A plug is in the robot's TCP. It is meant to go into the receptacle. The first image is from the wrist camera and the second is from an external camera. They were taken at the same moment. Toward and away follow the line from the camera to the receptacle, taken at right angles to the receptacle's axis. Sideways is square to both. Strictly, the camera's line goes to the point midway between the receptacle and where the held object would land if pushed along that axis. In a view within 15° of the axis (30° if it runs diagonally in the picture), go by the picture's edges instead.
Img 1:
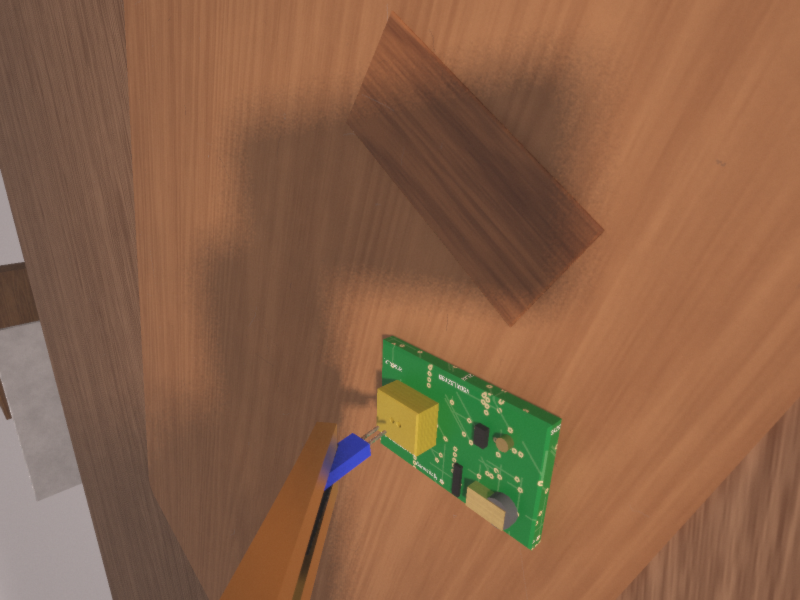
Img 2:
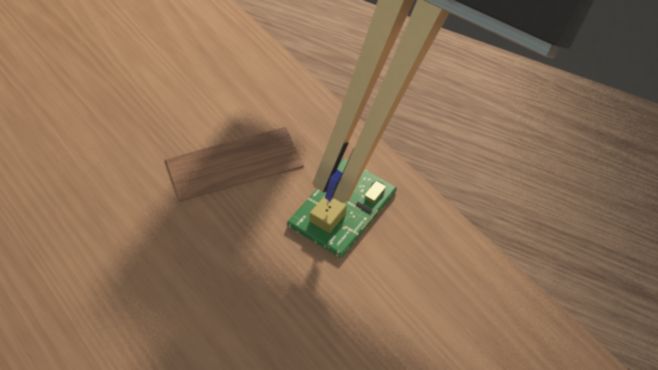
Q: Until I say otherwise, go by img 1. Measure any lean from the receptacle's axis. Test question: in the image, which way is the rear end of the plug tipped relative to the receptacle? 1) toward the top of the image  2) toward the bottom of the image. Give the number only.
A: 2

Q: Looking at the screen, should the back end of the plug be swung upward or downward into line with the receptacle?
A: upward

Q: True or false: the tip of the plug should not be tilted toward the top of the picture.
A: True
